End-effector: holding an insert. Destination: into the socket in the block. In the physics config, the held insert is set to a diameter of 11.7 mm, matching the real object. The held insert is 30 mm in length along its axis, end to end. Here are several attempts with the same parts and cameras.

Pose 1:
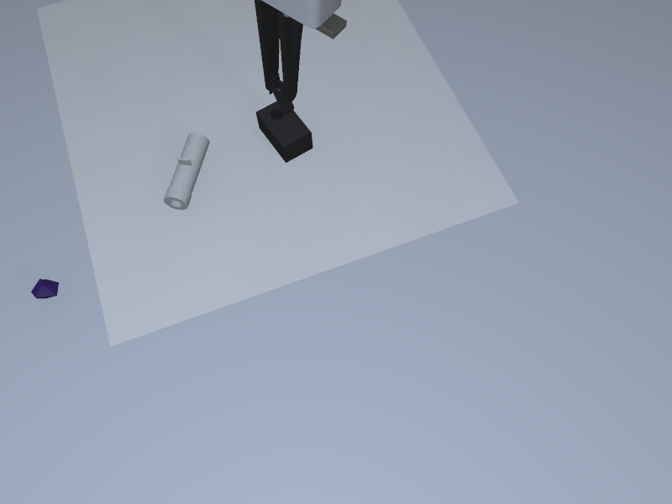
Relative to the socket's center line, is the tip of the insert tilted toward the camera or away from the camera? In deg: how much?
toward, 3 deg
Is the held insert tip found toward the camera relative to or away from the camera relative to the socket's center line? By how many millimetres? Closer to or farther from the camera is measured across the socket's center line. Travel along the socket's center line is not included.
away, 2 mm
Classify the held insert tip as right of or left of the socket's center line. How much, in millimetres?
right, 10 mm
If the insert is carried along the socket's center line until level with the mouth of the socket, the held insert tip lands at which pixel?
(288, 110)

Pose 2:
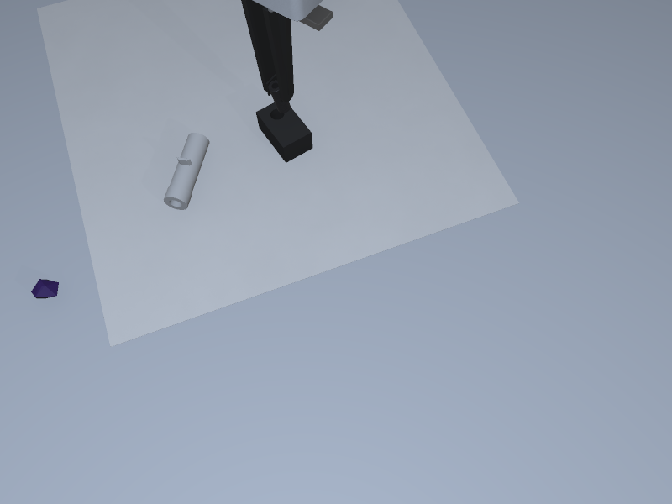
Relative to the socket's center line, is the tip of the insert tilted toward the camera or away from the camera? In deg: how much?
away, 2 deg
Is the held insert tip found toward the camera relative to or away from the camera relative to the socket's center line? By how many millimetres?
toward, 2 mm
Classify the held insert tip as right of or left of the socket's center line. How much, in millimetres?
right, 7 mm
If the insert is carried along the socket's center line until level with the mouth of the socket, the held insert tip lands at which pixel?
(285, 114)

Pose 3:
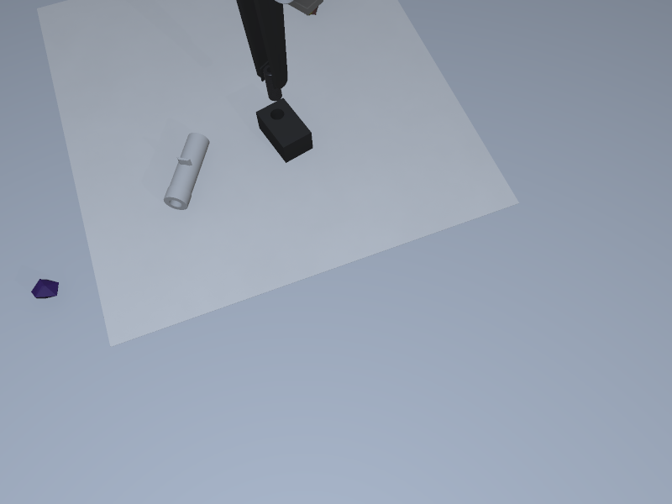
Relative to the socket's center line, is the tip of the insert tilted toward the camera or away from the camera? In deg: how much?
toward, 2 deg
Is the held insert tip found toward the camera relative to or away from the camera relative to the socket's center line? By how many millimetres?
toward, 2 mm
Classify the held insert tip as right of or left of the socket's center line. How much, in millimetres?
right, 1 mm
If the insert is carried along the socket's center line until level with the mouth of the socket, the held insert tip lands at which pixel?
(278, 116)

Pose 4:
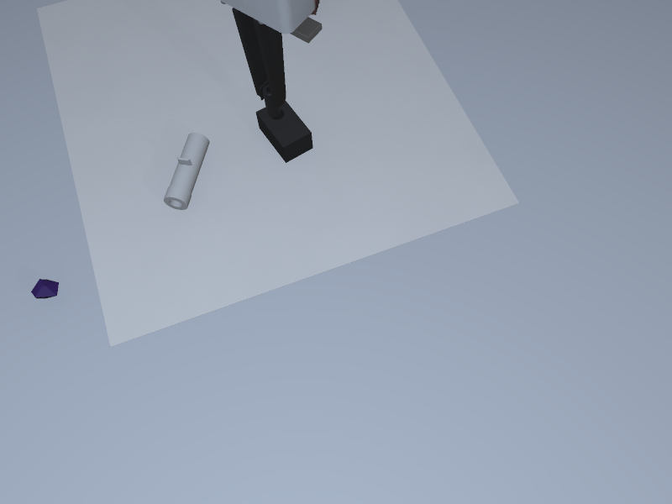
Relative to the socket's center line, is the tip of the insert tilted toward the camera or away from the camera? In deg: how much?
away, 1 deg
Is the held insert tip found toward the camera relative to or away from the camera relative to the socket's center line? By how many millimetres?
away, 3 mm
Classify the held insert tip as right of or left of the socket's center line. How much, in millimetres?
left, 3 mm
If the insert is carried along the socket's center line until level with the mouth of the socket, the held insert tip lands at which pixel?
(273, 112)

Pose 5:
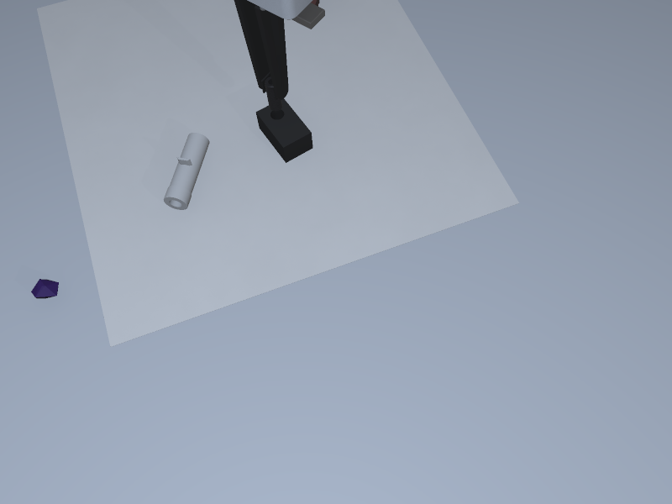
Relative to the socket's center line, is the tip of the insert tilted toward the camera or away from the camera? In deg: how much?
0 deg
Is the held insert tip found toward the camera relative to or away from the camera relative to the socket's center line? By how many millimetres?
0 mm
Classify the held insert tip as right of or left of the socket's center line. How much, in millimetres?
0 mm
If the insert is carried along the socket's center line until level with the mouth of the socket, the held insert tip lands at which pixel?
(277, 114)

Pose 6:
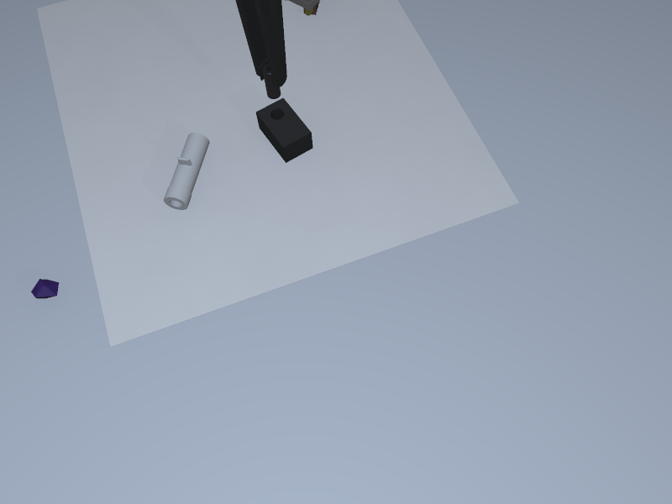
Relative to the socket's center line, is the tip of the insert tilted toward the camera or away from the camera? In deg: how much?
0 deg
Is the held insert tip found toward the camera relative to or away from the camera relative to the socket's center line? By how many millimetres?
0 mm
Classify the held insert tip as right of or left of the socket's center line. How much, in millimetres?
0 mm
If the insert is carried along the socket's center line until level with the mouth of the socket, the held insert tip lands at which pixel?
(277, 114)

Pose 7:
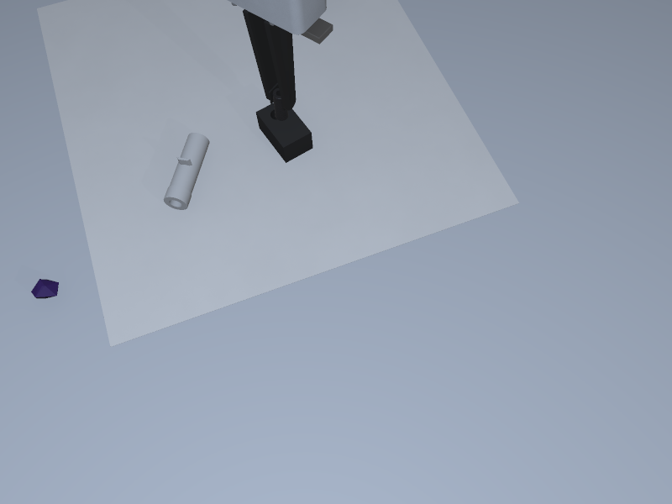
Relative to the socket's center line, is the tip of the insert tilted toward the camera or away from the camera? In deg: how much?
away, 2 deg
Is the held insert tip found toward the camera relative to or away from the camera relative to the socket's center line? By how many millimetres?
toward, 2 mm
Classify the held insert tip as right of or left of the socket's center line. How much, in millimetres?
right, 4 mm
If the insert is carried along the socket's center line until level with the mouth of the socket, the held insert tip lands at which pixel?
(281, 115)

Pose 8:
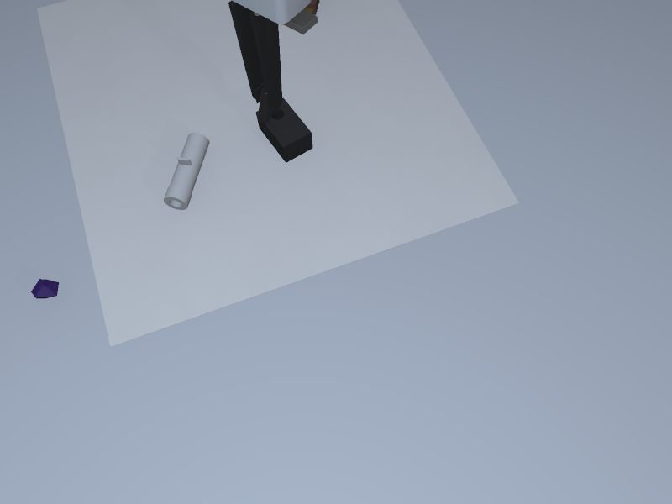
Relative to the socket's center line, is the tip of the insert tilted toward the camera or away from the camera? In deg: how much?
toward, 10 deg
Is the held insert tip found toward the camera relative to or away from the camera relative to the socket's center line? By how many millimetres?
toward, 3 mm
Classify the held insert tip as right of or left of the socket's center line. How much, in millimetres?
left, 12 mm
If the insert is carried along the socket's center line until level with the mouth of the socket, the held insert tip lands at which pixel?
(264, 119)
